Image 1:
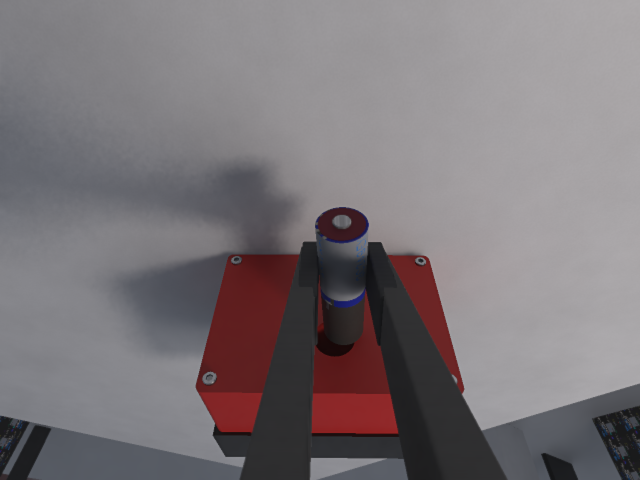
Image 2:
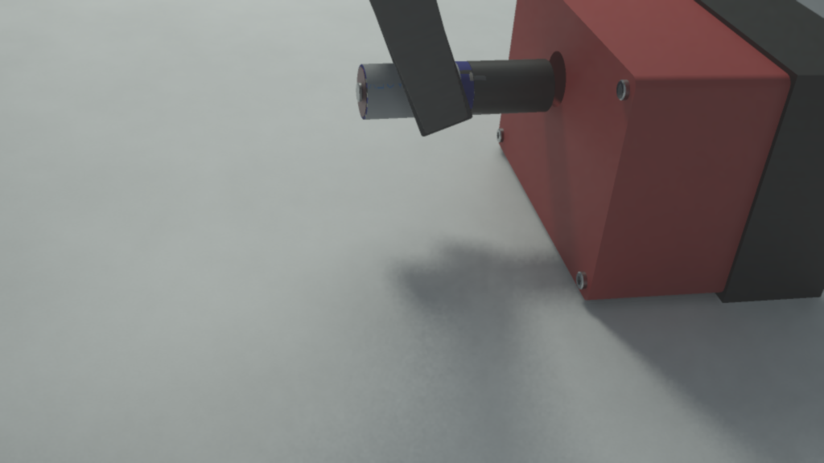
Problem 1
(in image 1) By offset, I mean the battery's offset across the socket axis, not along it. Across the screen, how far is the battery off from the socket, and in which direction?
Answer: 3.9 mm to the right

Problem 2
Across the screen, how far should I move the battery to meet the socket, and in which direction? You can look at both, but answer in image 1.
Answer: 3.9 mm to the left

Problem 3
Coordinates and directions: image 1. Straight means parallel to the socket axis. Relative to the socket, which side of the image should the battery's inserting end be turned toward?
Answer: Left

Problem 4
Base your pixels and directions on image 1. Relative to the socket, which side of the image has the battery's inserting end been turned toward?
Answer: Right

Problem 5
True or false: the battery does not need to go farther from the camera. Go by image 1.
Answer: True
